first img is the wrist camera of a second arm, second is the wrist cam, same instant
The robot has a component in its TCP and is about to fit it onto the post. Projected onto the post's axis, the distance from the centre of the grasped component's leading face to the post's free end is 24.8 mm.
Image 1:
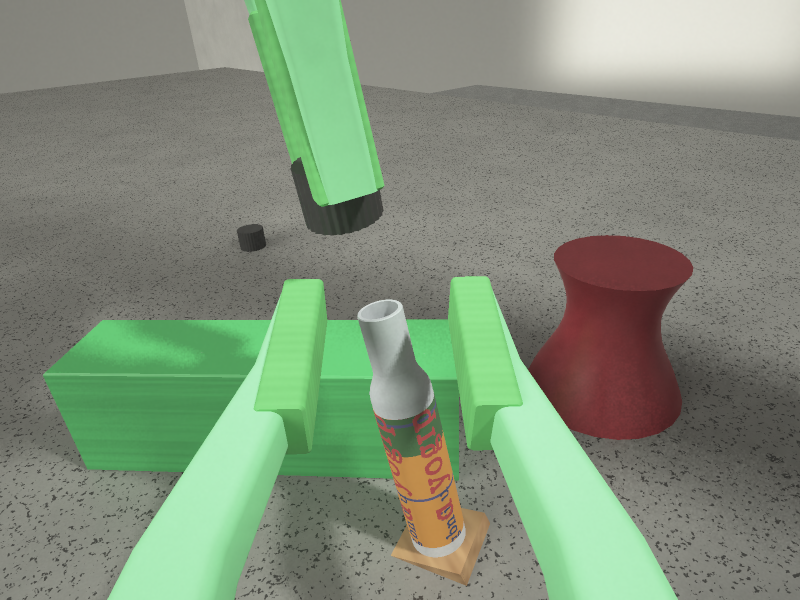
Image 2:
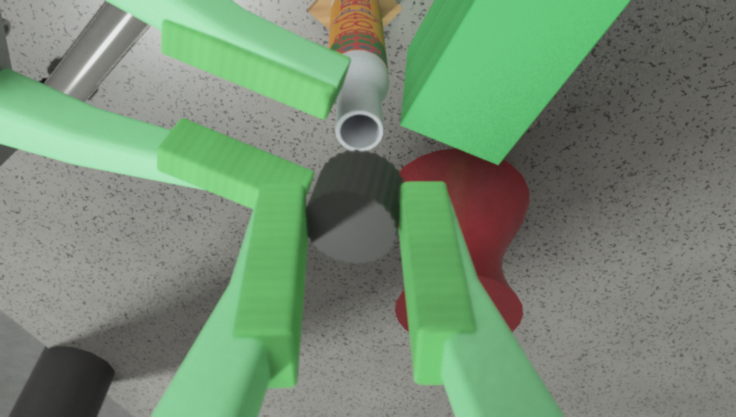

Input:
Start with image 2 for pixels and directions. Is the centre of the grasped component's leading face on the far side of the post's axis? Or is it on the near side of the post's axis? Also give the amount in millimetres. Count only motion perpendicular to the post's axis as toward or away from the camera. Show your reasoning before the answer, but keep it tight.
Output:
Image 2: leading end at (361, 186), post at (359, 131)
Image 1: leading end at (344, 216), post at (379, 309)
Let g be the gap along the axis, d the offset away from image 2's camera, and s the offset to the right in image 2
s ≈ 0.0 mm
In image 2 it looks 11.0 mm out along the axis: 0.52 g + 0.85 d = 11.0
In image 1 it looks 22.4 mm out along the axis: 0.91 g + 0.08 d + 0.41 s = 22.4
Solving: g = 24.8 mm, d = -2.2 mm
Final answer: 2.2 mm to the near side
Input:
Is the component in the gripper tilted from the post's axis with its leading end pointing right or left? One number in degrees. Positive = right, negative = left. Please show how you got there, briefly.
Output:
Leading end at (361, 186)
10 mm back along its center line: (352, 217)
If it were straight, that would be at (362, 217)
The difference has a component of 9.9 px left
At about 5.24 px/mm, that's 9.9 / 5.24 = 1.9 mm
Its back end leans asin(1.9 / 10) = 11° that way, so its leading end points right
Final answer: 11
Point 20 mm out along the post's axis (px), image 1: (359, 233)
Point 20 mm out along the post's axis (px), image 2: (361, 181)
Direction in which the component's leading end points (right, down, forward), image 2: [0.16, -0.62, 0.77]
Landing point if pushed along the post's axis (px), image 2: (359, 123)
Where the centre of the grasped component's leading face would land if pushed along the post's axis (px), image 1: (371, 312)
